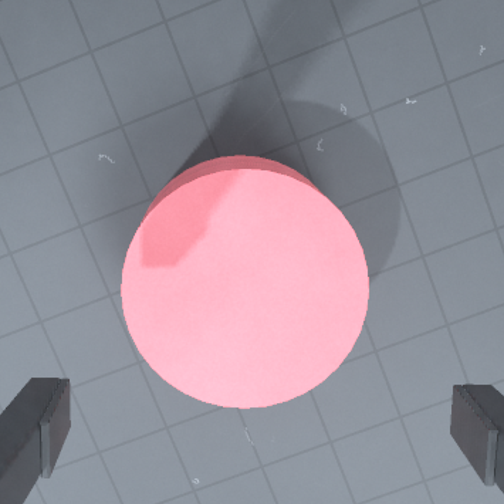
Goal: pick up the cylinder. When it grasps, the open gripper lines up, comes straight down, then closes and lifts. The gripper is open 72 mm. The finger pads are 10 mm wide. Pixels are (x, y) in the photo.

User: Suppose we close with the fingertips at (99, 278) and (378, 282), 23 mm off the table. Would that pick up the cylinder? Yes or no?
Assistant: Yes
